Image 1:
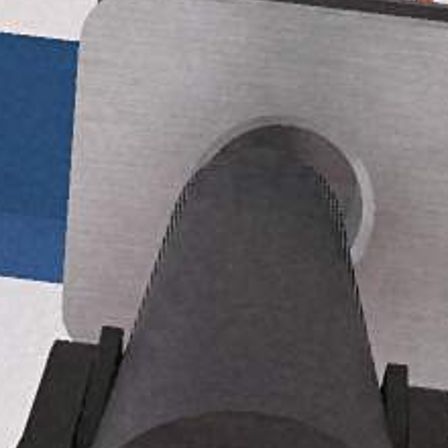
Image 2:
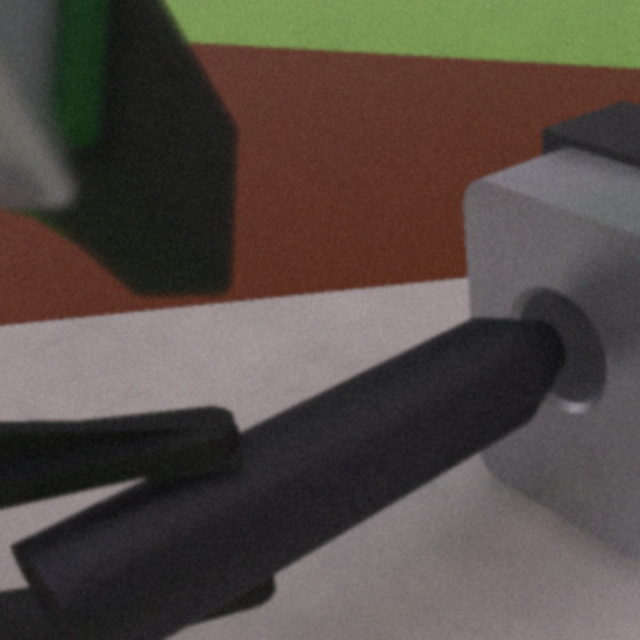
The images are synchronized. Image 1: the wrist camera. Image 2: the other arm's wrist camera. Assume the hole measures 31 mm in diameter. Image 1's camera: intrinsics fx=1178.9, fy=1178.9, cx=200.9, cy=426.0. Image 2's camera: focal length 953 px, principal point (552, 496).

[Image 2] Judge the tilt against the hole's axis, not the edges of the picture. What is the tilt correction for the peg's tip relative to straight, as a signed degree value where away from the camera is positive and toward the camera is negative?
+2°
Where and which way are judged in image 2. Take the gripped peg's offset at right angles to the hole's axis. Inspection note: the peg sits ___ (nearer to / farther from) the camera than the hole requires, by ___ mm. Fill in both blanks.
Nearer to, 3 mm
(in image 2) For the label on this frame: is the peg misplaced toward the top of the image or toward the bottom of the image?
Top
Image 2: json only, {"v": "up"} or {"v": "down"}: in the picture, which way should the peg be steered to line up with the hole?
{"v": "down"}
